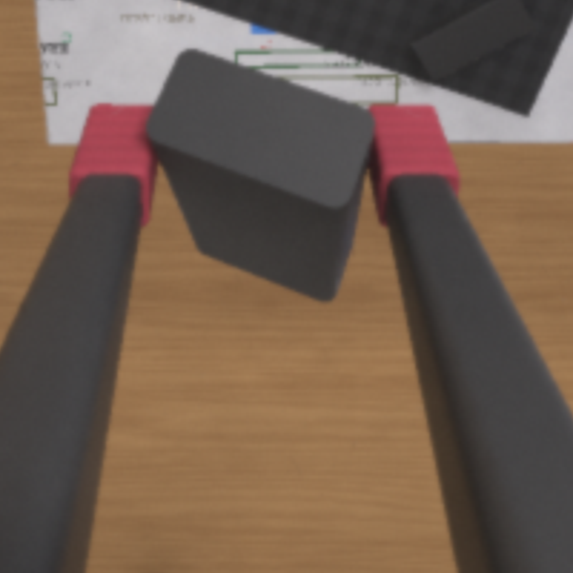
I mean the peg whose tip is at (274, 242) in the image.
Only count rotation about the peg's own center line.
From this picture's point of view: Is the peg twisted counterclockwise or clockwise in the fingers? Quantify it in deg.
21.5° clockwise

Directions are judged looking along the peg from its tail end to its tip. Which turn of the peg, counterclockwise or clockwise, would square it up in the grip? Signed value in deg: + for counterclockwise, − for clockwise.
21.5

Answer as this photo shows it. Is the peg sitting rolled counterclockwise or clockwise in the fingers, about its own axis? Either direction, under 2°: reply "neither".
Clockwise

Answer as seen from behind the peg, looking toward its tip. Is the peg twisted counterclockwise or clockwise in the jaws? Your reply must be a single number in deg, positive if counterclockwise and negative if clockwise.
-21.5
